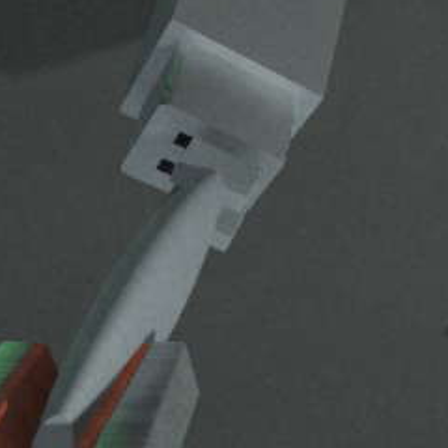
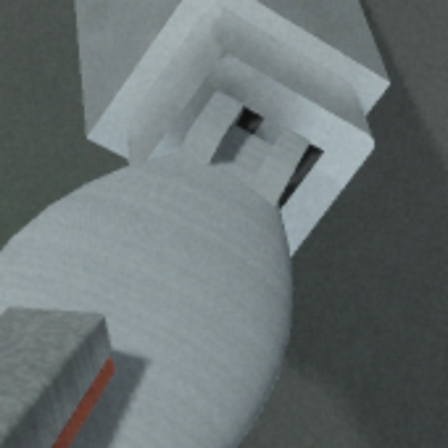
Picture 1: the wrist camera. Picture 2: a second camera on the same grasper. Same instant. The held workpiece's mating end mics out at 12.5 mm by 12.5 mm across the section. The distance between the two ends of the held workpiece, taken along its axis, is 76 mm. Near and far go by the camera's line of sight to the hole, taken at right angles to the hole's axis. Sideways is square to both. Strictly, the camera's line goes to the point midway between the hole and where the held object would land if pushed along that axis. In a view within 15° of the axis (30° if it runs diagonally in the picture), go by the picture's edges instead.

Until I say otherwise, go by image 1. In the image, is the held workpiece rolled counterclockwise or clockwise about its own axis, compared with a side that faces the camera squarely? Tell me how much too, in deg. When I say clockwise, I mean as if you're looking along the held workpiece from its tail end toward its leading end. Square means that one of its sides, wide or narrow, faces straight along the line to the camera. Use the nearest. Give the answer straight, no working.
counterclockwise, 8.7°
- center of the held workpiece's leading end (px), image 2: x=246, y=150
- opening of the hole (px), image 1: x=202, y=166

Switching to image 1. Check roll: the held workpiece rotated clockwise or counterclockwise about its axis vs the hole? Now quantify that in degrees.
counterclockwise, 9.7°

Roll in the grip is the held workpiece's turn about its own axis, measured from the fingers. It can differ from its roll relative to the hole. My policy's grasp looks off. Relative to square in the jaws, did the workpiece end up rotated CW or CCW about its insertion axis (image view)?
CW

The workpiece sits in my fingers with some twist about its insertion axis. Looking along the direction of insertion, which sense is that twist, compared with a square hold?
Clockwise
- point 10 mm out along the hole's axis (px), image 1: x=189, y=208
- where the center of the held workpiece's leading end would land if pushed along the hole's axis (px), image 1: x=223, y=162
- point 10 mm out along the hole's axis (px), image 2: x=264, y=202
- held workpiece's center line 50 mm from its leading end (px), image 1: x=122, y=336
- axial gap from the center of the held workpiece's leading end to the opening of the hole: 0.40 cm

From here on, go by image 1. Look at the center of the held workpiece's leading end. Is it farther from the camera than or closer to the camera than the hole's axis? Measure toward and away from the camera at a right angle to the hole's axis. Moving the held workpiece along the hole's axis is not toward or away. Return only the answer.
closer
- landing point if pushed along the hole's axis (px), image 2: x=243, y=135
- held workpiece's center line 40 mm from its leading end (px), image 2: x=142, y=319

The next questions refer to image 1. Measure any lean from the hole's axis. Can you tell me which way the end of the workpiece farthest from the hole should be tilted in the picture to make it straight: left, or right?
Right

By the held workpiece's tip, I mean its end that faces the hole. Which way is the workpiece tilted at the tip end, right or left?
Right

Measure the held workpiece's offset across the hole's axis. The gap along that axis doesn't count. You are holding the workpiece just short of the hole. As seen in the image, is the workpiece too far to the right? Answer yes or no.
Yes

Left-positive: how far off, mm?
-3.4 mm

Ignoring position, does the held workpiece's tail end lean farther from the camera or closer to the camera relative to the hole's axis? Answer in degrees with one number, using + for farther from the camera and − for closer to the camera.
-20.0

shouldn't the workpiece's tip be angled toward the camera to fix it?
yes
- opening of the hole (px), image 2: x=255, y=164
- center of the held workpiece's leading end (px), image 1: x=219, y=179
